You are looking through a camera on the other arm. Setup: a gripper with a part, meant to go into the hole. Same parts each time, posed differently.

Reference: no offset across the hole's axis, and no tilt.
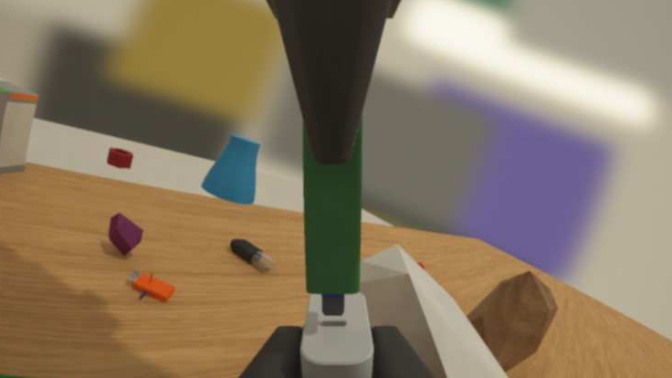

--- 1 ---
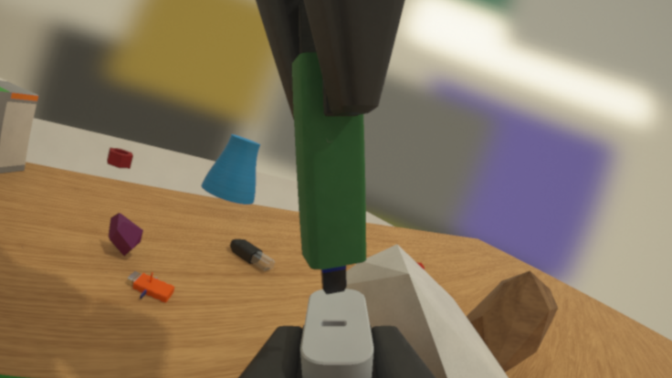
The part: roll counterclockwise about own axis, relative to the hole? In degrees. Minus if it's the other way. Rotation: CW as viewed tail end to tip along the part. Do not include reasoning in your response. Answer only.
18.2

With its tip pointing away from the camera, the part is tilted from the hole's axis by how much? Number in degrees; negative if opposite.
1.5

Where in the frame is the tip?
x=334, y=291

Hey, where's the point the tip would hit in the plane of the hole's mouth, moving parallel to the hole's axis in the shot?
x=334, y=332

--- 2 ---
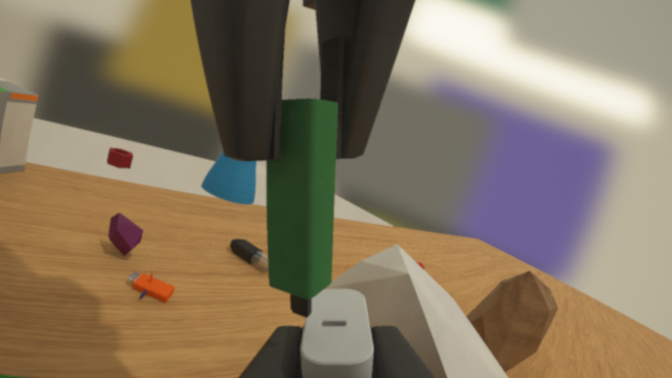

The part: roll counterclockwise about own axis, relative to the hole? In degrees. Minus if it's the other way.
-28.4

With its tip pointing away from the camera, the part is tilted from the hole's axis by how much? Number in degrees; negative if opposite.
1.6

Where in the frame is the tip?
x=301, y=314

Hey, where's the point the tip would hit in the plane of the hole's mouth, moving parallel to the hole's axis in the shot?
x=301, y=324

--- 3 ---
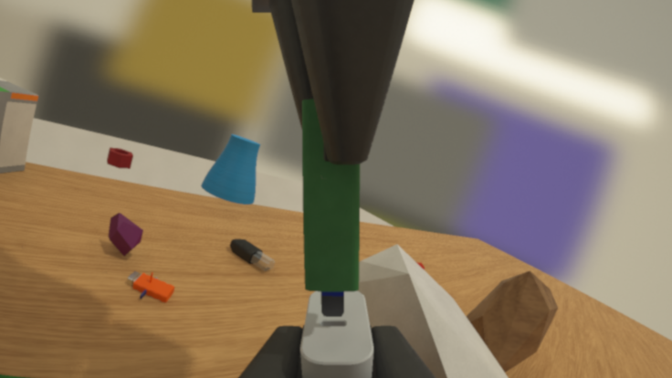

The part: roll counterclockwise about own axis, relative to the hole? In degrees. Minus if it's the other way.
-2.1

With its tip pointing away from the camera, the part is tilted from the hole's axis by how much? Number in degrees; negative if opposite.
-4.8

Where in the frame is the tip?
x=332, y=315

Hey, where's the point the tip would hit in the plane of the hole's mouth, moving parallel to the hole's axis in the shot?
x=332, y=325

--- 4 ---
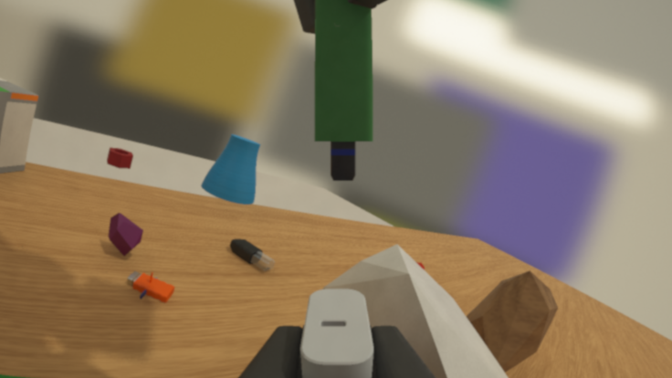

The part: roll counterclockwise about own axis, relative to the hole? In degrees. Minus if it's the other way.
1.3

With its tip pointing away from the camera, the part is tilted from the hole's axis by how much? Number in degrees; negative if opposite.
0.0

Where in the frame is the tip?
x=343, y=180

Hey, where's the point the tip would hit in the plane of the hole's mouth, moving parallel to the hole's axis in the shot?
x=342, y=319

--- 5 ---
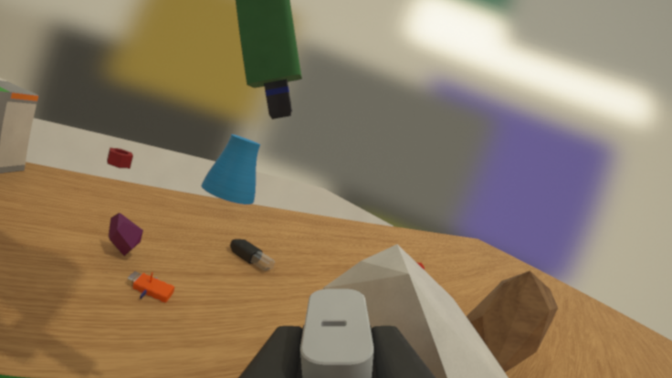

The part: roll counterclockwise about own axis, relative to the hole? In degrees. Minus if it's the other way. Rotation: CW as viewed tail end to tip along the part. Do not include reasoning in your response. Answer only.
3.4

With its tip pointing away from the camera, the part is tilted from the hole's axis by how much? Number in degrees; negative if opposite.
4.1

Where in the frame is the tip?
x=281, y=117

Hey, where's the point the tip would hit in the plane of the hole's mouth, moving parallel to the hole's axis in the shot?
x=288, y=312

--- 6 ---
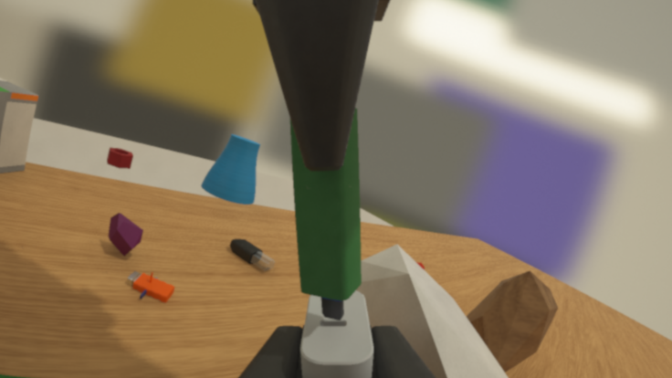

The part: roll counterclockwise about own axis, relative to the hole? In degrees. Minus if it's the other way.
-24.6

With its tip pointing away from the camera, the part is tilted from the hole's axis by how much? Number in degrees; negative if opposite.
0.0

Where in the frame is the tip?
x=333, y=317

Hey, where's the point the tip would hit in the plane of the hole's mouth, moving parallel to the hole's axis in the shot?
x=333, y=322
